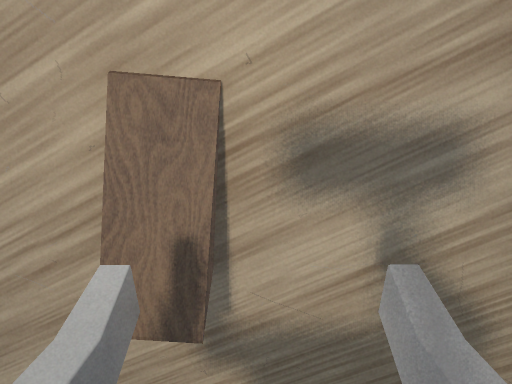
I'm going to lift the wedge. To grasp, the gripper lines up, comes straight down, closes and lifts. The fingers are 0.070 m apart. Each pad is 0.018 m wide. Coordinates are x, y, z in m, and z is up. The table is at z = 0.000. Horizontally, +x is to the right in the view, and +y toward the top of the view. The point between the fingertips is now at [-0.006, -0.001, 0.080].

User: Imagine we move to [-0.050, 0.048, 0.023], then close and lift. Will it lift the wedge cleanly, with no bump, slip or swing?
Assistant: No.
